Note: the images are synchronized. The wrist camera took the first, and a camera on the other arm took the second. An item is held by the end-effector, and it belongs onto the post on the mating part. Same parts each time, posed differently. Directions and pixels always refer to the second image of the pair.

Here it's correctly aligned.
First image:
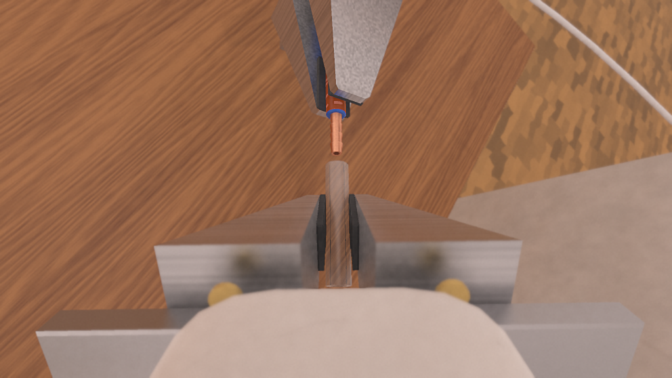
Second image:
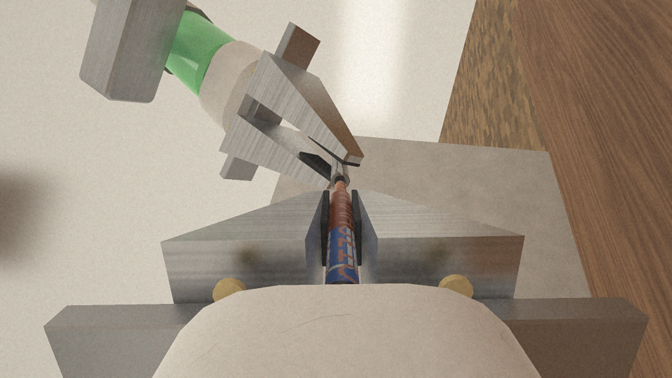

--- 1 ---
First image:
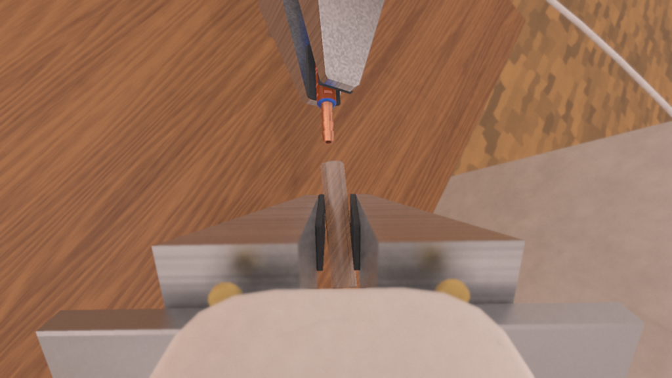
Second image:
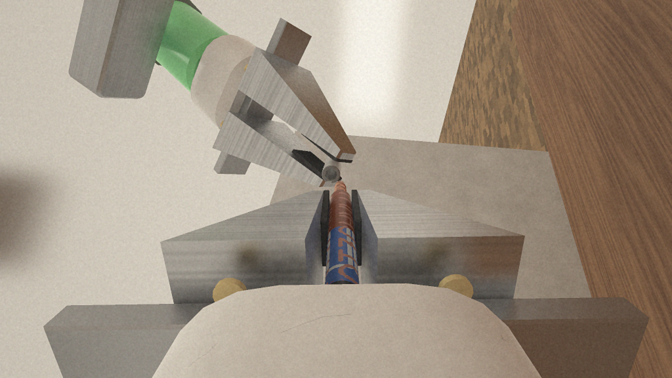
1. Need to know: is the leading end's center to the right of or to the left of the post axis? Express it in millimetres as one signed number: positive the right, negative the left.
-4.1

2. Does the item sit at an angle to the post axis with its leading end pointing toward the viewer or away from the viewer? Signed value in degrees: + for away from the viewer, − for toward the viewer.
-4

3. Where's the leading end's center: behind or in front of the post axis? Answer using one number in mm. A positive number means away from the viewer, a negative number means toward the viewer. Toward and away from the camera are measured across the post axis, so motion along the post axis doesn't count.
-1.1
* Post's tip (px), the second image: [340, 184]
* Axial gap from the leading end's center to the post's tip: 11.0 mm

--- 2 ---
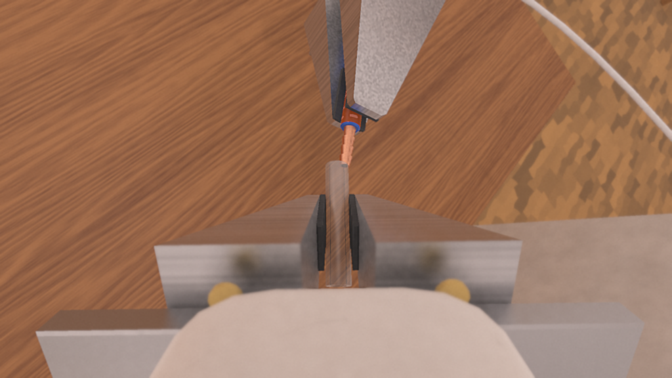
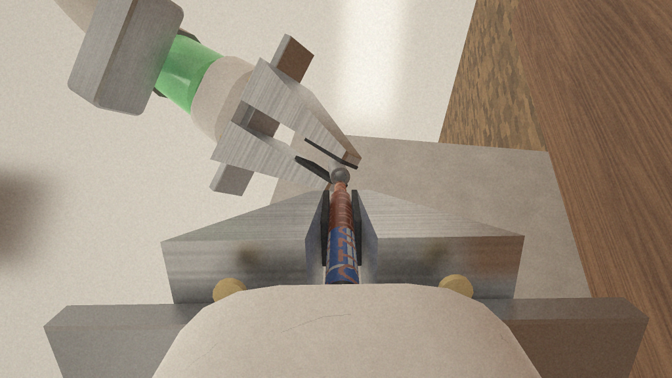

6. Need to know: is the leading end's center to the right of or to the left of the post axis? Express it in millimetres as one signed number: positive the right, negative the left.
0.1

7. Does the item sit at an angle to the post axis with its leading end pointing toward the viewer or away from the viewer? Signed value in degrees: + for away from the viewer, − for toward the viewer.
-8

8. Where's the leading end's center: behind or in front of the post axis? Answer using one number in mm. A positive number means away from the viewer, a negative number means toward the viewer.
-3.2
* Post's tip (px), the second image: [340, 184]
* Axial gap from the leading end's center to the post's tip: 0.8 mm

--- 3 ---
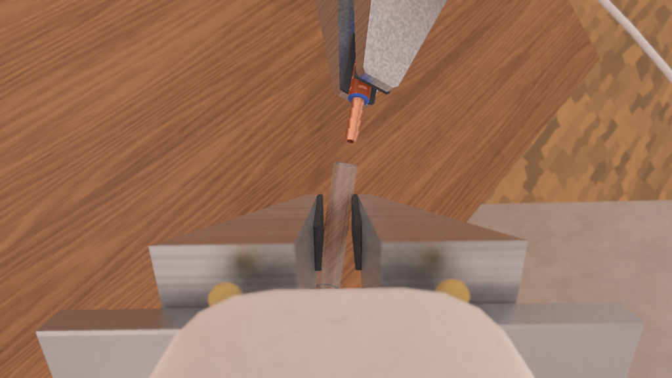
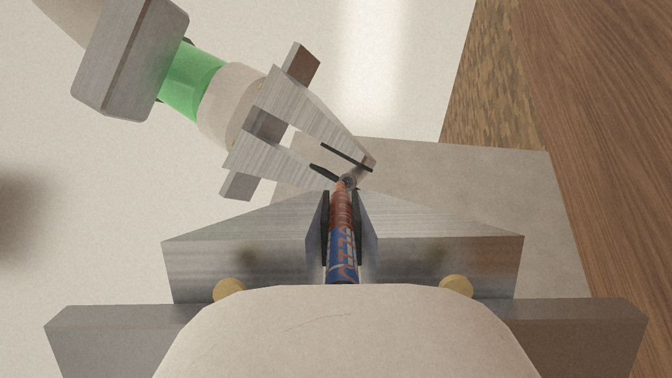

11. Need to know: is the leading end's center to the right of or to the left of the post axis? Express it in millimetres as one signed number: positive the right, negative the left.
3.1

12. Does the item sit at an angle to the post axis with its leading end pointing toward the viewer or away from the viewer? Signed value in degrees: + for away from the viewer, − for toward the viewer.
-9

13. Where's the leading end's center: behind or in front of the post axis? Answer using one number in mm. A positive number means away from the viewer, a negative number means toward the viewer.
1.5
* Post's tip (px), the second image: [340, 184]
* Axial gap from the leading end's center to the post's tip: 7.3 mm

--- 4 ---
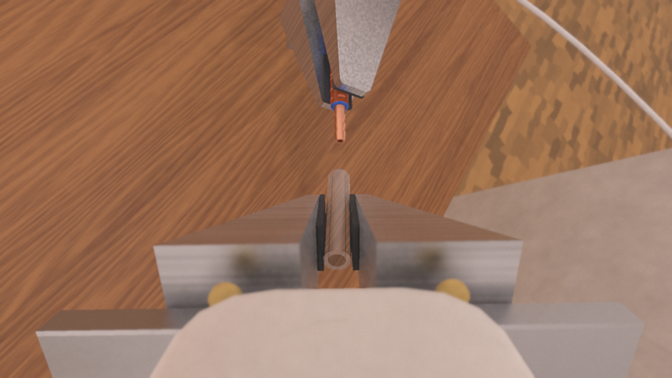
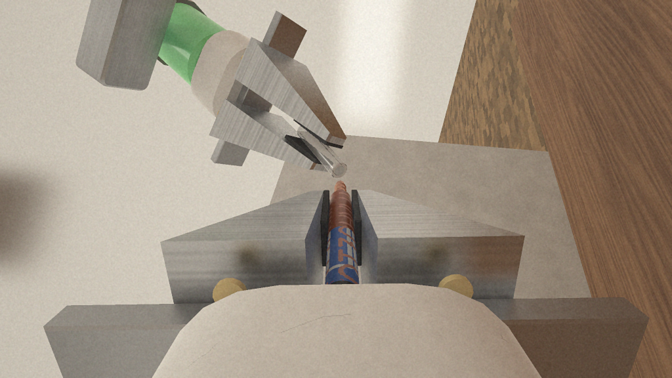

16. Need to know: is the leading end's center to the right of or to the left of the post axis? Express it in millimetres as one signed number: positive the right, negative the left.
-0.2

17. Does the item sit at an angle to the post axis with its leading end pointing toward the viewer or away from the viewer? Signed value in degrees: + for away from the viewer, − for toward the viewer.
19

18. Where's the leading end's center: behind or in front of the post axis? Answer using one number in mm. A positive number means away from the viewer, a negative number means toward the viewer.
-1.1
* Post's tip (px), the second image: [340, 184]
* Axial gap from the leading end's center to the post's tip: 16.7 mm
